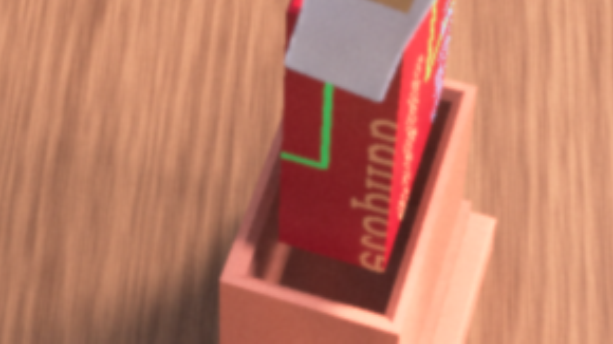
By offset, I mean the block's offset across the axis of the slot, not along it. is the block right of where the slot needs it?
yes
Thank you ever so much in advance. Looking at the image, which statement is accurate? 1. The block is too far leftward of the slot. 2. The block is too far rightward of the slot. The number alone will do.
2
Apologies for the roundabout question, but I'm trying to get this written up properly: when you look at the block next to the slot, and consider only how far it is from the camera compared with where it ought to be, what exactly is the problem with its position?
It's too far from the camera
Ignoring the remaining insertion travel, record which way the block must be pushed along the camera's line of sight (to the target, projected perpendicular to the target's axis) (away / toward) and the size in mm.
Toward, 2.5 mm
